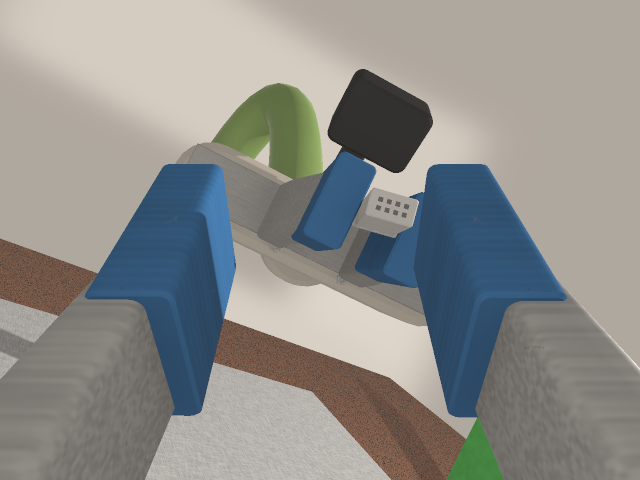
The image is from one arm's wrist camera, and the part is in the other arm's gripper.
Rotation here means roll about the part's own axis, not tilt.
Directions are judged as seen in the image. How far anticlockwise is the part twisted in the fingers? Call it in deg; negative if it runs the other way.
10
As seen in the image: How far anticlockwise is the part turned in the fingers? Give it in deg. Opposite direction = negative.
10
